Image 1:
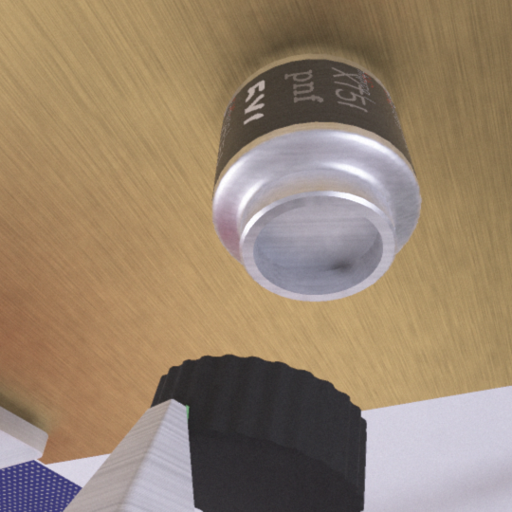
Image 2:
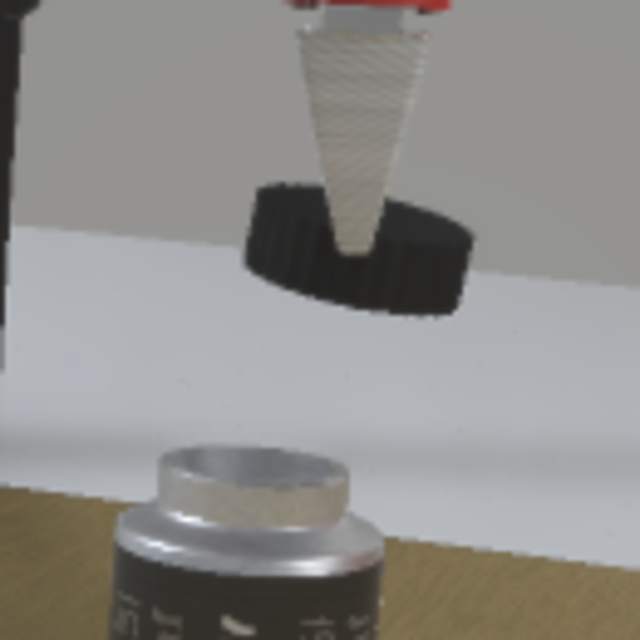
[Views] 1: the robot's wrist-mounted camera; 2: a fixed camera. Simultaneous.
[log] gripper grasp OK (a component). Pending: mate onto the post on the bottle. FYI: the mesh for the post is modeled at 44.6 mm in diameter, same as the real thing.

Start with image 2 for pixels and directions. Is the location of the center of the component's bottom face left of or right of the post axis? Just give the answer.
Right
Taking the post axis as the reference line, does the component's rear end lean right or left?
Right
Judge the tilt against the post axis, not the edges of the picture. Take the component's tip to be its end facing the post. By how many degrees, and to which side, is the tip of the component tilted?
7° to the left
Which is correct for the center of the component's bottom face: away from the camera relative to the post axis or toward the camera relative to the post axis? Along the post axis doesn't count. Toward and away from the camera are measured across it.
Toward
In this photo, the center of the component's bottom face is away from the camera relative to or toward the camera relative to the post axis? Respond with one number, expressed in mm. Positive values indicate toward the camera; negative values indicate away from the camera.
1
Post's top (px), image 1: [317, 253]
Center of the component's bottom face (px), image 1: [258, 415]
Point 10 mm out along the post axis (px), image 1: [319, 280]
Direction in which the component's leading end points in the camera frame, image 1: [0.21, -0.68, 0.70]
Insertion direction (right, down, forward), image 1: [0.05, -0.68, 0.73]
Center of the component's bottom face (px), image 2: [351, 283]
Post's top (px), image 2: [255, 464]
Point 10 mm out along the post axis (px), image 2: [258, 421]
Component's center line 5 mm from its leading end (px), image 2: [355, 262]
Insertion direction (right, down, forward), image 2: [-0.08, 0.98, 0.19]
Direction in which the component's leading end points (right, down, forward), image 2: [-0.21, 0.94, 0.27]
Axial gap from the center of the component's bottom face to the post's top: 44 mm
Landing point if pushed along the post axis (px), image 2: [336, 471]
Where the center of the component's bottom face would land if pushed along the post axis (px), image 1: [261, 277]
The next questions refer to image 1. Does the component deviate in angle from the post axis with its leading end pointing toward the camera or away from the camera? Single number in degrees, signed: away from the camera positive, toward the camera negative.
0
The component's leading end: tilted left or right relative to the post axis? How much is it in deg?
Right, 9 degrees
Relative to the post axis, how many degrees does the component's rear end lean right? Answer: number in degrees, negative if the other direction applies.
-9
